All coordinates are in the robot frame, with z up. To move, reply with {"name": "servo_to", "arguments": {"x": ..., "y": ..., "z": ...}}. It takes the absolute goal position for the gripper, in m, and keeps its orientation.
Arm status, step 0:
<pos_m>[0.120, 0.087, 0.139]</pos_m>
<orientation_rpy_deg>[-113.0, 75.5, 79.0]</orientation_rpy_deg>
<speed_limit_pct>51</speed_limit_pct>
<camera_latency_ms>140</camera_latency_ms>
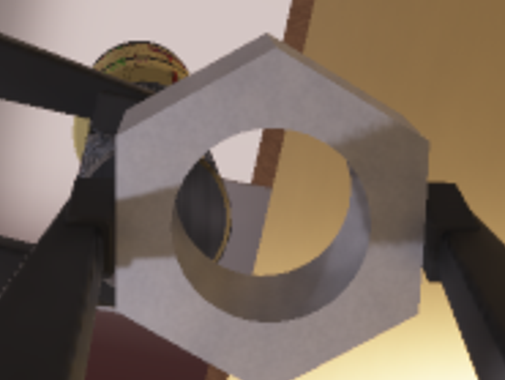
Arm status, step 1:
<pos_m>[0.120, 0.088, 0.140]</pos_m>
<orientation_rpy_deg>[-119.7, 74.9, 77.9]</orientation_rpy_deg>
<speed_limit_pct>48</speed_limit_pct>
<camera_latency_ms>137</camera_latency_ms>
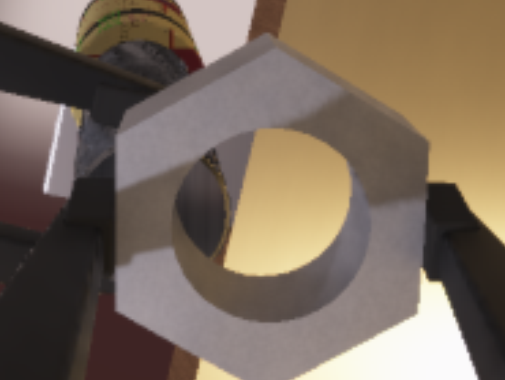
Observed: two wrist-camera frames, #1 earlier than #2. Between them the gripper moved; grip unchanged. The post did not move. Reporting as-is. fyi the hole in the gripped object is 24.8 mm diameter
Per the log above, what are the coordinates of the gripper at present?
[0.120, 0.088, 0.140]
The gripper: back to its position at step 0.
{"name": "servo_to", "arguments": {"x": 0.120, "y": 0.087, "z": 0.139}}
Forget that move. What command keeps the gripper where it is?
{"name": "servo_to", "arguments": {"x": 0.120, "y": 0.088, "z": 0.140}}
